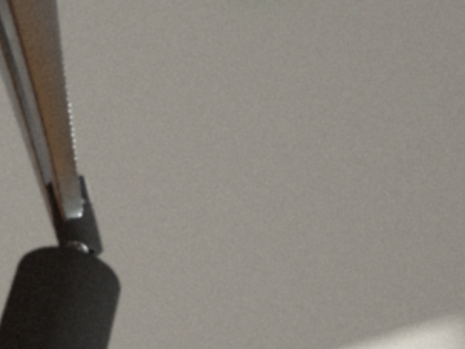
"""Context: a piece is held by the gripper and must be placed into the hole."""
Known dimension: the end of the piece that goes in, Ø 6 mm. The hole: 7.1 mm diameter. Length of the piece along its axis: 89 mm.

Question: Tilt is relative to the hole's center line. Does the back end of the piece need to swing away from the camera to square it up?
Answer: Yes

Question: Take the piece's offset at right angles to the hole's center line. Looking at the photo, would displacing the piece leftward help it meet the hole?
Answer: No

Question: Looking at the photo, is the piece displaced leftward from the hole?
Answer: Yes

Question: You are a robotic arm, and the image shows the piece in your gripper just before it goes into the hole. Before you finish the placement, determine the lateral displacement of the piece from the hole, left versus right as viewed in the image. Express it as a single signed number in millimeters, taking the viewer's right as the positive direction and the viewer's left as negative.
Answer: -1.1 mm

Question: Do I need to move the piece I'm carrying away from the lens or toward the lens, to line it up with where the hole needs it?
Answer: I need to move it away from the lens.

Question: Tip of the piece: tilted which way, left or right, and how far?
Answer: 21° to the right
